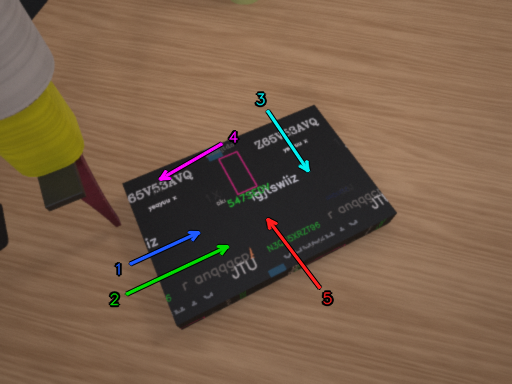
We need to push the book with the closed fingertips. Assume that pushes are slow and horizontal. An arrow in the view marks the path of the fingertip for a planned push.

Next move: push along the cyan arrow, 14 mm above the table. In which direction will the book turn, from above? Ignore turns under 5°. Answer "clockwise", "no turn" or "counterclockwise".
clockwise

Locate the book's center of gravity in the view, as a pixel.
(256, 203)
